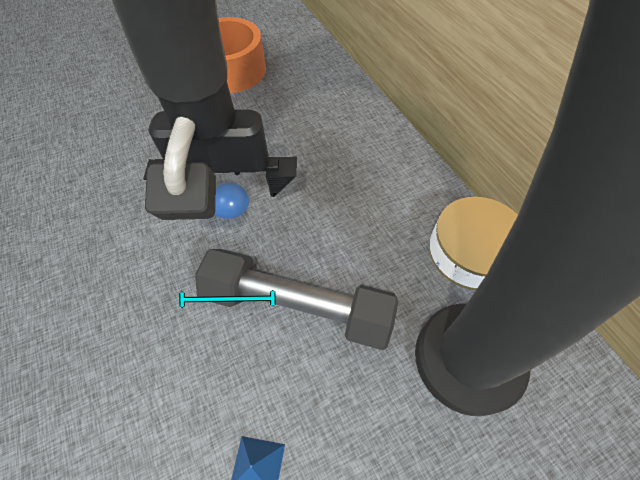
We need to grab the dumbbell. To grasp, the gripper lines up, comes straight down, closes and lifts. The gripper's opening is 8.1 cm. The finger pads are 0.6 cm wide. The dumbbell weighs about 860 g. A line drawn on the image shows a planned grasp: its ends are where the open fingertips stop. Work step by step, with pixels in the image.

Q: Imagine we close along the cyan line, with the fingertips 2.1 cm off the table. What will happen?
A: Open fingertips: (182, 299) and (272, 298)
Way in: a finger hits the dumbbell at (276, 290).
Answer: A finger hits the dumbbell on the way in.
